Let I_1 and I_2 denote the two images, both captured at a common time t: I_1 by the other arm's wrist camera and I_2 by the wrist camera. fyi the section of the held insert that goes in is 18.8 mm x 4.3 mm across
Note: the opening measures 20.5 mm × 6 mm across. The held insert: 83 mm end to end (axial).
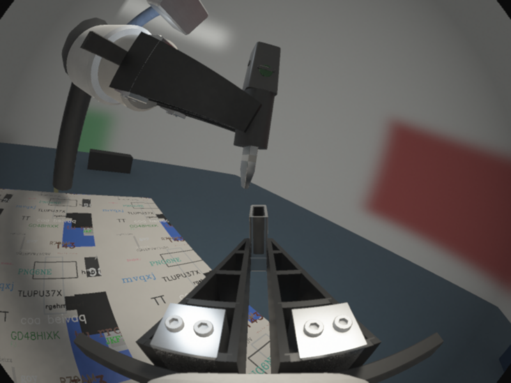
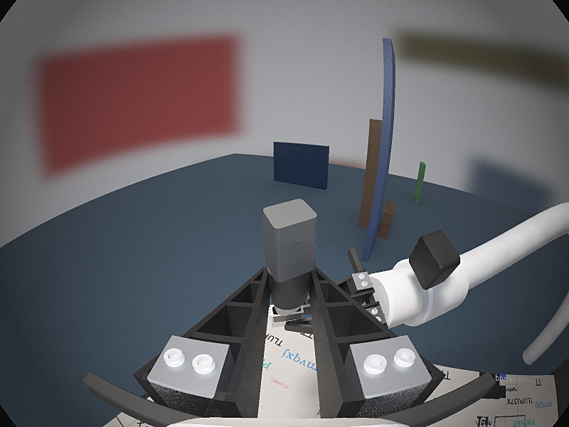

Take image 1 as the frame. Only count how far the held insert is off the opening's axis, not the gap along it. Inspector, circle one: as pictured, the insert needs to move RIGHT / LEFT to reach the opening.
Right
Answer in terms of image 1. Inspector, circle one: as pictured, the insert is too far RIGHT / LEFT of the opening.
Left
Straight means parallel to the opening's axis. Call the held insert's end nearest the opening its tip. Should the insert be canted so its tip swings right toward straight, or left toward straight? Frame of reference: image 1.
Right
